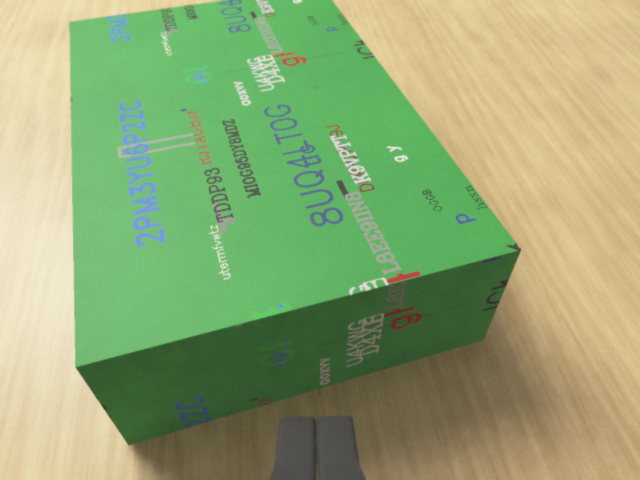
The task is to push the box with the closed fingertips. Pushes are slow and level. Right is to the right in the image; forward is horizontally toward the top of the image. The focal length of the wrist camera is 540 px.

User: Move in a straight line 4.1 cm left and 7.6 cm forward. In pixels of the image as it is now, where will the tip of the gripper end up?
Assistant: (210, 237)

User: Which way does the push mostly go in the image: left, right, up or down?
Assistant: up

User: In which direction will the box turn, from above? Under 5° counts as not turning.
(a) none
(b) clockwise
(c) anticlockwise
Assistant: b

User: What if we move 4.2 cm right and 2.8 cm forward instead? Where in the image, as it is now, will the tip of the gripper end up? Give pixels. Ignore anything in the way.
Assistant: (447, 347)

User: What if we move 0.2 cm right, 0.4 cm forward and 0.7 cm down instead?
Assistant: (323, 431)

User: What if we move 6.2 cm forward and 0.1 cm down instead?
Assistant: (317, 268)

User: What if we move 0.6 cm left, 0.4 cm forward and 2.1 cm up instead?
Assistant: (292, 386)

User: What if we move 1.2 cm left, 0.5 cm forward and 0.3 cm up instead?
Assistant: (275, 412)

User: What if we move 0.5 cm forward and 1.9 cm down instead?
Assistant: (317, 442)

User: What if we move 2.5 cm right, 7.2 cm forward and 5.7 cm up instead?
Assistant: (401, 117)
